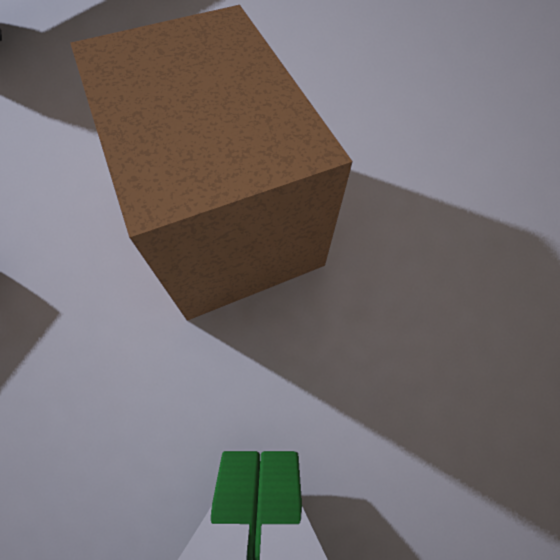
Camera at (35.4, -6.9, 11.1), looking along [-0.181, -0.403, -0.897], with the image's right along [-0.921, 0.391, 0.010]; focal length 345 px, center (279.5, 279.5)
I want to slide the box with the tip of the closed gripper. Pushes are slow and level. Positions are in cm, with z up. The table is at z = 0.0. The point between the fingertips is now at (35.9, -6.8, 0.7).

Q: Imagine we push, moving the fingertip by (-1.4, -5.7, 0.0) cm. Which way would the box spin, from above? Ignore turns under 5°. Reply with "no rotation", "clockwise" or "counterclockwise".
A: no rotation
